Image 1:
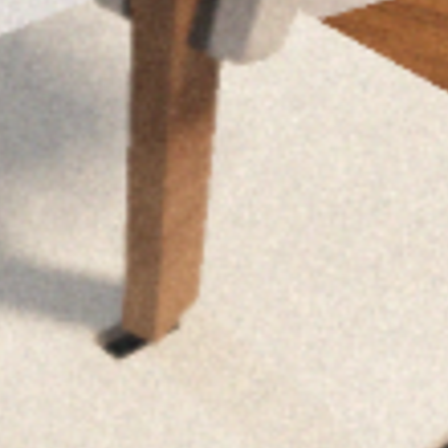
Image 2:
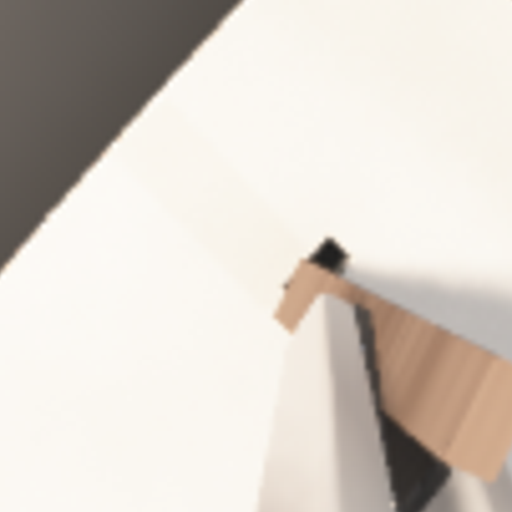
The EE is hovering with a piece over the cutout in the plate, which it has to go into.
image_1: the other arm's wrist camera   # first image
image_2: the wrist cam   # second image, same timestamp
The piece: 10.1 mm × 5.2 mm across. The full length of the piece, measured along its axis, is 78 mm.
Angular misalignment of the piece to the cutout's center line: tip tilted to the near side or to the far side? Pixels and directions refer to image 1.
far side

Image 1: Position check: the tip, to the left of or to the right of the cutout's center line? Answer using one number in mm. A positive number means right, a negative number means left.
3.1

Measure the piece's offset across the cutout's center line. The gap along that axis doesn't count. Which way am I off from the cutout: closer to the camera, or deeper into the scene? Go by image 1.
Deeper into the scene.

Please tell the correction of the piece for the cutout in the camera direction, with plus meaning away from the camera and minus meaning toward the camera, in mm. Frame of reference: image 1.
-3.0 mm

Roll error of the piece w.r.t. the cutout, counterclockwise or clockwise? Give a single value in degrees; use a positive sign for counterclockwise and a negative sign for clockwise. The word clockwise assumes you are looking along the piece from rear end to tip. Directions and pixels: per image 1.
15.3

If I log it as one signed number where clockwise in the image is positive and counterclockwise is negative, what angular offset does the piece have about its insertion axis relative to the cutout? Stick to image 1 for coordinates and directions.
-15.3°
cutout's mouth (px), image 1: (135, 331)
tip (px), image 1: (161, 311)
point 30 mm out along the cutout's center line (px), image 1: (146, 119)
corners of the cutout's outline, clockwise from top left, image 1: (89, 337), (152, 303), (181, 325), (117, 360)
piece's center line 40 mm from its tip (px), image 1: (178, 37)
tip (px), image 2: (301, 295)
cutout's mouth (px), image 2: (319, 272)
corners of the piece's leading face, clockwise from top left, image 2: (301, 257), (331, 272), (301, 332), (271, 318)
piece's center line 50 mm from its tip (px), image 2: (399, 358)
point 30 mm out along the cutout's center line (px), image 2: (373, 327)
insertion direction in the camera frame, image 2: [-0.20, -0.27, 0.94]
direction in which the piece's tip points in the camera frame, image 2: [-0.20, -0.15, 0.97]
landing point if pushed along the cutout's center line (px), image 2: (300, 293)
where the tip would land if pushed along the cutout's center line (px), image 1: (160, 316)
